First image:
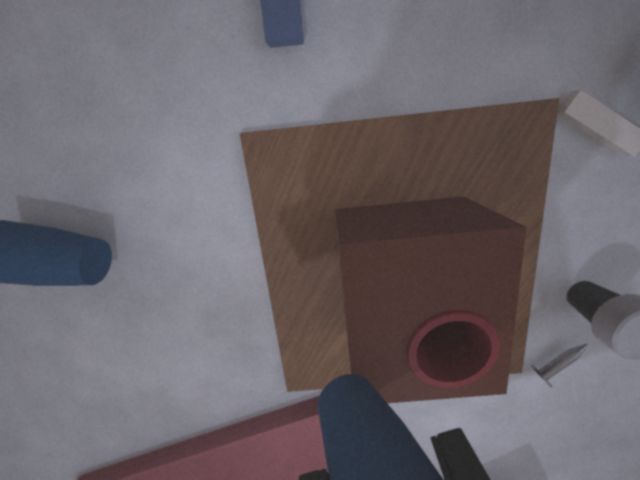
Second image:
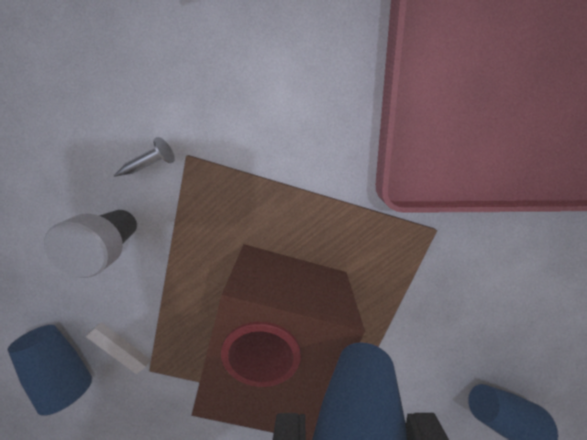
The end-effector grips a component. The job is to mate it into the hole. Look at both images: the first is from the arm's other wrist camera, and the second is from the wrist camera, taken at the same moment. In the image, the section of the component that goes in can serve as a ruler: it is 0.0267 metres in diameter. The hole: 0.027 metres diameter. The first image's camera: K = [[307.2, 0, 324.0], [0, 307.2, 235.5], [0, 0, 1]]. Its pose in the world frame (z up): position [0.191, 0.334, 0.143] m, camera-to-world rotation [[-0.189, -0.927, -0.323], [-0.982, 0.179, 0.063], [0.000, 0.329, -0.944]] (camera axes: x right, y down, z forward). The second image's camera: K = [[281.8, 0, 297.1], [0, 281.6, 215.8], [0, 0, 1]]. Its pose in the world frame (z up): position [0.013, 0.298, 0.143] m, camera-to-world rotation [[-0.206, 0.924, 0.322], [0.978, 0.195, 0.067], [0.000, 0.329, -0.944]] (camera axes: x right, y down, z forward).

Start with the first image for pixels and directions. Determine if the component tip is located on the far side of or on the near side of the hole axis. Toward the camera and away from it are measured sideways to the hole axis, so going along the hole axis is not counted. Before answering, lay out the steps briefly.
The first image: tip at (345, 399), hole at (453, 352)
The second image: tip at (366, 364), hole at (260, 357)
Let g be the gap along the axis, d the offset away from the first image's camera, and s the offset to the right in the first image
s ≈ -42.2 mm
In the first image it looks -1.0 mm out along the axis: 0.7 g + 0.69 d + 0.17 s = -1.0
In the second image it looks -2.1 mm out along the axis: 0.72 g - 0.69 d + 0.05 s = -2.1
Solving: g = 4.4 mm, d = 4.5 mm
So: Far side

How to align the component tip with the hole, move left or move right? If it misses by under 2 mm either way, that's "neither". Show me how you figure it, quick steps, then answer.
Tip at (345, 399), hole at (453, 352)
Gap along the axis ≈ 4.3 mm
Pushed straight in, it lands at (344, 389)
Its miss has a component of 115.1 px left
Scale that way ≈ 2.73 px/mm
Offset = 115.1 / 2.73 = 42.2 mm
So: Right
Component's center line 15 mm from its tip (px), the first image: (361, 433)
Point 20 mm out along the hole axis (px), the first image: (480, 398)
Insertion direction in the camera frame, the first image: [0.00, -0.33, 0.94]
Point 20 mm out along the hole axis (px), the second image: (253, 404)
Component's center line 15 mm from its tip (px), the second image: (363, 398)
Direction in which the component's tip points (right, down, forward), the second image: [0.28, -0.29, 0.91]
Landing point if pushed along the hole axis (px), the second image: (363, 356)
